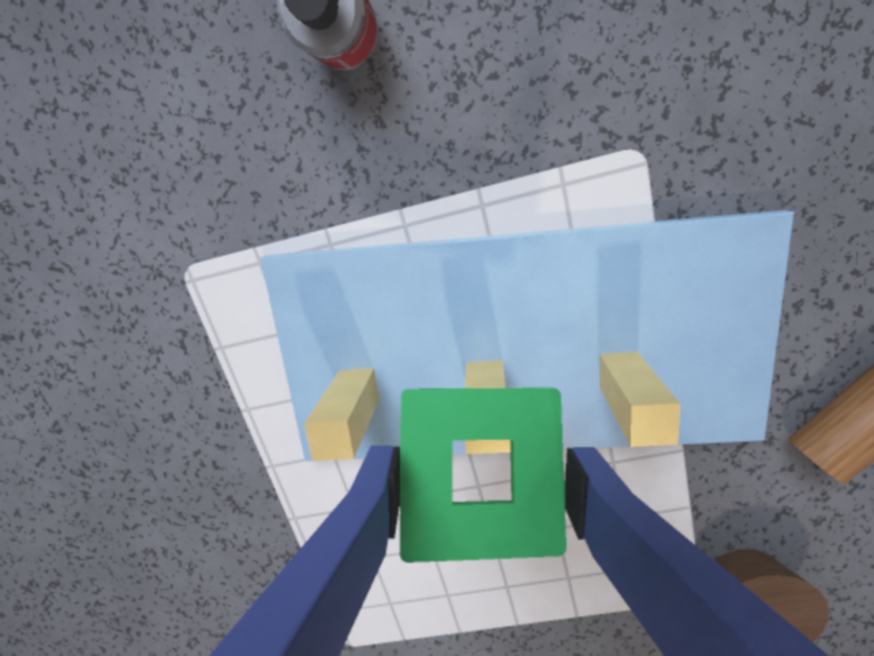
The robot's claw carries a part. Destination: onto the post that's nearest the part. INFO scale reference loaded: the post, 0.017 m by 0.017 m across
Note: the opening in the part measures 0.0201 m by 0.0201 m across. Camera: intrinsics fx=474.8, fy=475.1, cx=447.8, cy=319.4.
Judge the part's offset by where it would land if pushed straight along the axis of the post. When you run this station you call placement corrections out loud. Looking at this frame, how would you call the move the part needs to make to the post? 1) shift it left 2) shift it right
2

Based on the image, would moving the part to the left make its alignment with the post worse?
Yes

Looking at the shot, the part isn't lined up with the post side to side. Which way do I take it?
Right

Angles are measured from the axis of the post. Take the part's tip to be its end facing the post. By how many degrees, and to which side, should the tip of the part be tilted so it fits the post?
9.7° to the right

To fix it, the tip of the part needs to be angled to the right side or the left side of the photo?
It needs to be angled to the right side.

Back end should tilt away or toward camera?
away

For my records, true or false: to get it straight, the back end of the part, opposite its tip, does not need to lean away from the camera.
False

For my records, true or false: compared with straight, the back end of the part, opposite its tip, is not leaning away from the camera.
True

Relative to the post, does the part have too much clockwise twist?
Yes.

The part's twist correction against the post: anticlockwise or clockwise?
The twist correction is anticlockwise.

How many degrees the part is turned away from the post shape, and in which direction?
5.6° clockwise
